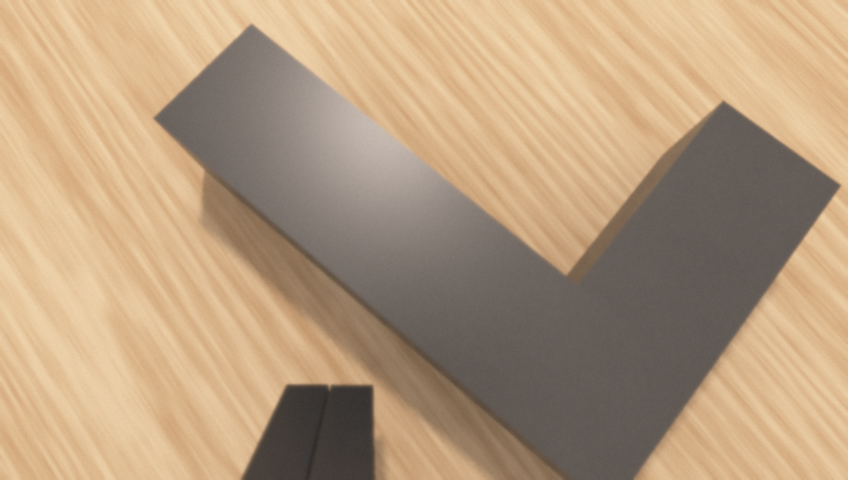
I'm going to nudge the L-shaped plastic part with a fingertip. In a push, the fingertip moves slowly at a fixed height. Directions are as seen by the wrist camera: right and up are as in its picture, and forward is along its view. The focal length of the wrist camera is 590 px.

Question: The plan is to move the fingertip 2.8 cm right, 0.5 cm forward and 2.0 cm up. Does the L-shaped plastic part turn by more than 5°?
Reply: Yes.
